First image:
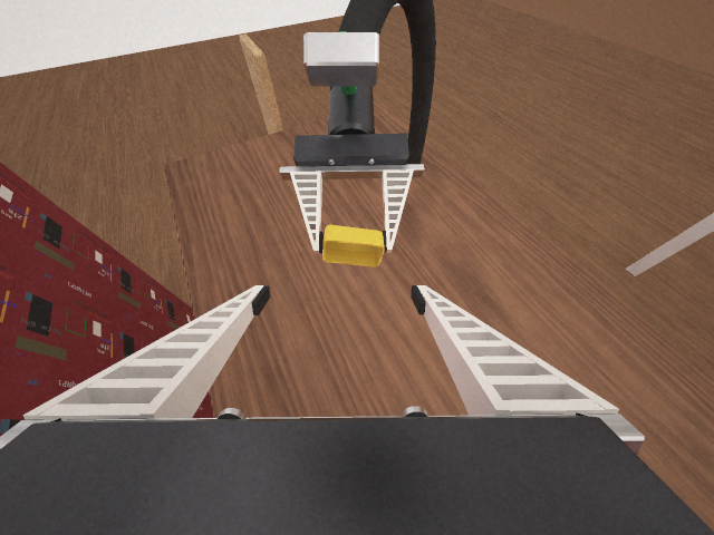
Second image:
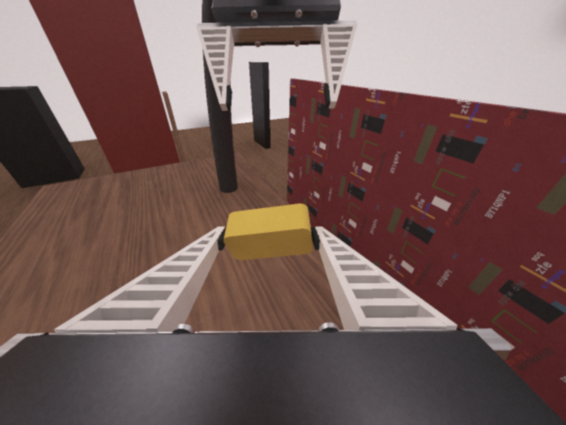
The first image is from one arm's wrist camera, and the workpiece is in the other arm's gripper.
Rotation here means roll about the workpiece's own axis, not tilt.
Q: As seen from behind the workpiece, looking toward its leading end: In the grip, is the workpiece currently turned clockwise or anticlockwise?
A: Anticlockwise
